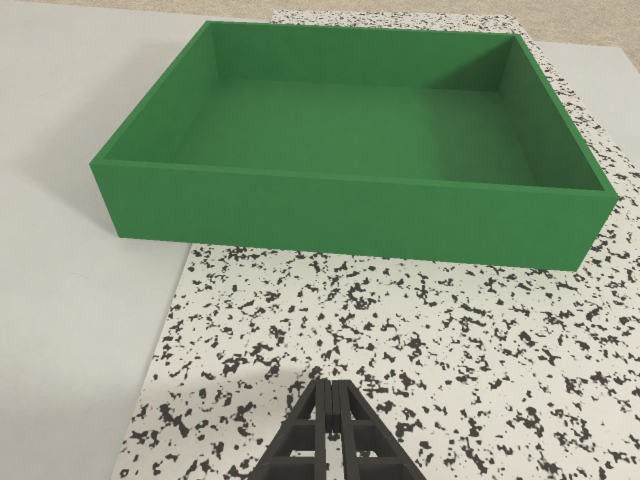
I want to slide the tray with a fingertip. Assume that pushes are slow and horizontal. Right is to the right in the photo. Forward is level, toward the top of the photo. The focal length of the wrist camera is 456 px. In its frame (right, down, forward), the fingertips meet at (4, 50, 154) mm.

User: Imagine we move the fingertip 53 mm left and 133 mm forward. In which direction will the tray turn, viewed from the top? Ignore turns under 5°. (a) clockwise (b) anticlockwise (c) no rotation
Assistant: a
